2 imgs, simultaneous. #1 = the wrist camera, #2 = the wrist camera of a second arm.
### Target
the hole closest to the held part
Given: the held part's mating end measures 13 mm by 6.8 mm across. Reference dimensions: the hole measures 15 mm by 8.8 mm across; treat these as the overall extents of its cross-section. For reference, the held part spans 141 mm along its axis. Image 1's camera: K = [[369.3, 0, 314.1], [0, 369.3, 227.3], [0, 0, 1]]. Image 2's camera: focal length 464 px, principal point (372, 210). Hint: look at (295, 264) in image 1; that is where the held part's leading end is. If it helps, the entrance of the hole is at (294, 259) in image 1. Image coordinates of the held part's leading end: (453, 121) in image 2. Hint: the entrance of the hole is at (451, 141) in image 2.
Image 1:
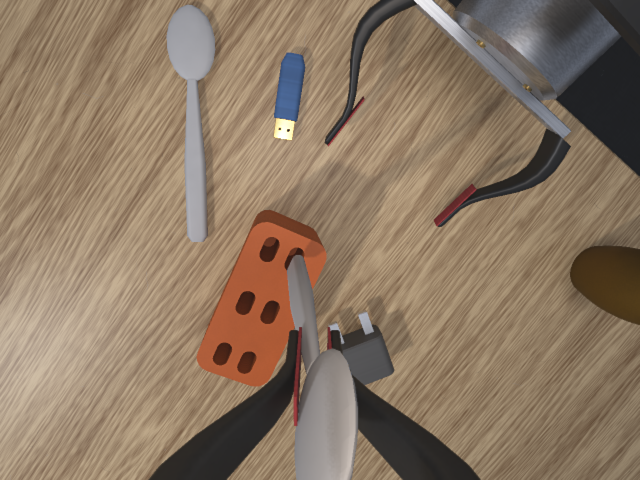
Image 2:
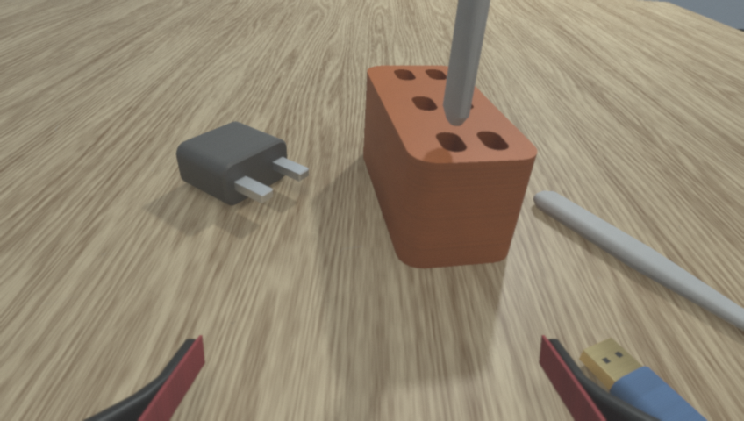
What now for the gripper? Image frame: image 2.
It's lined up and straight, so guide it straight in.

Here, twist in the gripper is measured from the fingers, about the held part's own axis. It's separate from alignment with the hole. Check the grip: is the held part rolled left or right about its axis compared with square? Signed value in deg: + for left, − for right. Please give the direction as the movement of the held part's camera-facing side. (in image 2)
25
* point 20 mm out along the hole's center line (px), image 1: (296, 271)
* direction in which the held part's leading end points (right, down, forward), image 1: [-0.10, -0.20, 0.97]
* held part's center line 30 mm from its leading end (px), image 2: (469, 27)
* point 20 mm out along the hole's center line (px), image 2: (460, 85)
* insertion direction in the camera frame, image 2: [-0.05, 0.82, 0.57]
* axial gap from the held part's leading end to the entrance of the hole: 7.6 mm
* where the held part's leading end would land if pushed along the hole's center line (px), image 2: (450, 141)
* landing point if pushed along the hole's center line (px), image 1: (294, 260)
